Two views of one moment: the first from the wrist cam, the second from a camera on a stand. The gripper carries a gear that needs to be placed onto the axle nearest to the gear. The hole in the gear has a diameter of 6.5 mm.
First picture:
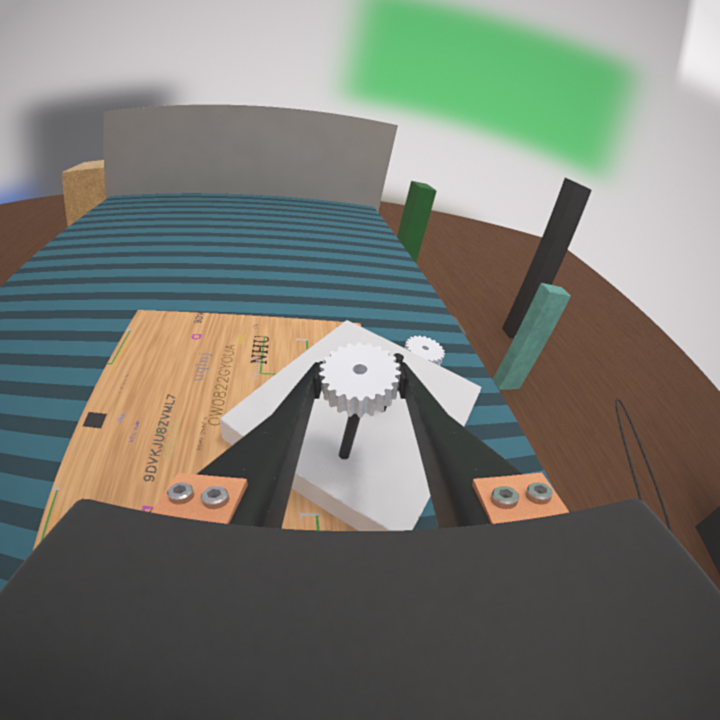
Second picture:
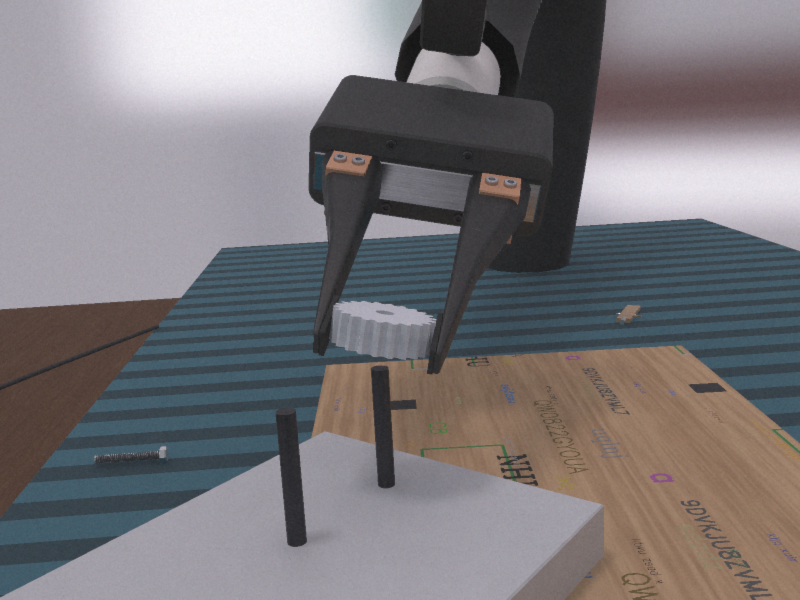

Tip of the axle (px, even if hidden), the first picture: [358, 401]
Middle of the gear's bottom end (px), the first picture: [359, 386]
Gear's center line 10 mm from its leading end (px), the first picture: [359, 371]
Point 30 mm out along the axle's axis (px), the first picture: [371, 352]
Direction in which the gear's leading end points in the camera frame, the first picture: [0.00, 0.72, 0.70]
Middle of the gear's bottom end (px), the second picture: [380, 345]
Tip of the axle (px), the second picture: [379, 368]
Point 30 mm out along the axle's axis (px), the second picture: [374, 284]
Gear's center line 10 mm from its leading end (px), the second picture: [384, 316]
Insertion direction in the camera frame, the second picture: [0.05, 0.97, 0.23]
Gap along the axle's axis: 8.7 mm
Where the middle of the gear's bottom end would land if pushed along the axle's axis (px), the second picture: [381, 369]
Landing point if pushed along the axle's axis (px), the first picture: [356, 399]

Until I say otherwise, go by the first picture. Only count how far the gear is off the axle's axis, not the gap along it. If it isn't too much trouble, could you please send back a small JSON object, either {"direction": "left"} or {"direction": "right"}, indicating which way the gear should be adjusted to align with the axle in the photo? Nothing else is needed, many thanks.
{"direction": "right"}

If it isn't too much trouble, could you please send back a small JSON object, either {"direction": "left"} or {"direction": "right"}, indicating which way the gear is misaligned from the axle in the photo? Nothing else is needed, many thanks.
{"direction": "left"}

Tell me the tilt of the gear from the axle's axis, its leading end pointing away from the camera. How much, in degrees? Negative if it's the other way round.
+7

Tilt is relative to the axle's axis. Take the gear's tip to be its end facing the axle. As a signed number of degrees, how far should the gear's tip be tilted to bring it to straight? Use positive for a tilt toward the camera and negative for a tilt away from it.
+7°

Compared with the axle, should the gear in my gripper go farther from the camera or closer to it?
It should go closer to the camera.

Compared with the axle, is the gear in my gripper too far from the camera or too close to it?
It's too far from the camera.

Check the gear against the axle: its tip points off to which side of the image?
Right

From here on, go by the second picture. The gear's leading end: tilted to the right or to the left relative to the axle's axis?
Left

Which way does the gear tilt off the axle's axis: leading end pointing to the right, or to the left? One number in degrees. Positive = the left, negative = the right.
+11
